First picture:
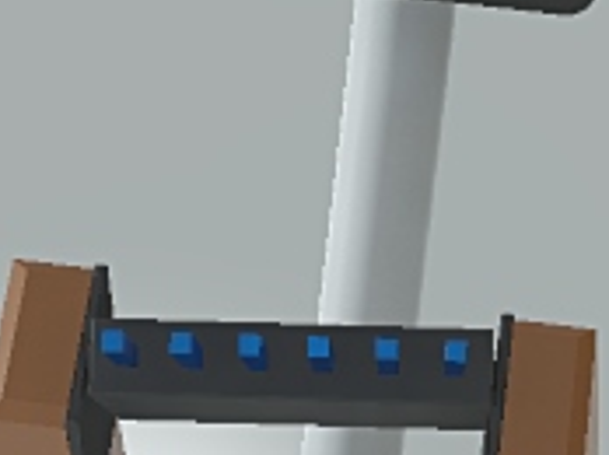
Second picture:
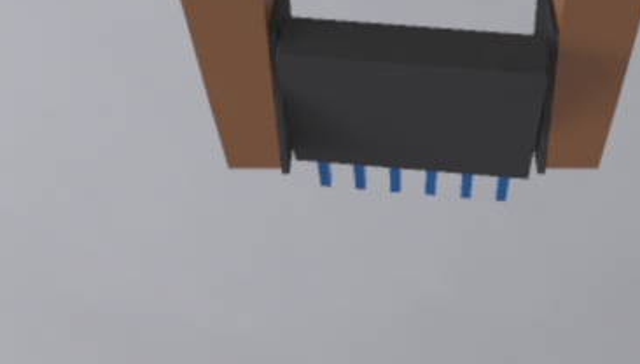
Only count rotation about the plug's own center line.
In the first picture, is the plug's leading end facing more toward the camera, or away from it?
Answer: toward
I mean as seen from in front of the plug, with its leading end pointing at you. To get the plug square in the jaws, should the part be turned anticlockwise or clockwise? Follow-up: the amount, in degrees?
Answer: 5° clockwise
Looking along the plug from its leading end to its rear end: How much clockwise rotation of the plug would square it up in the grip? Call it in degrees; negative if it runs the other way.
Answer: 5
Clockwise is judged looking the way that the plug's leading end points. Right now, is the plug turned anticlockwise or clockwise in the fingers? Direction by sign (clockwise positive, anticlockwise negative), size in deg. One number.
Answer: 5
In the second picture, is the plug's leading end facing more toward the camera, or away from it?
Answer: away
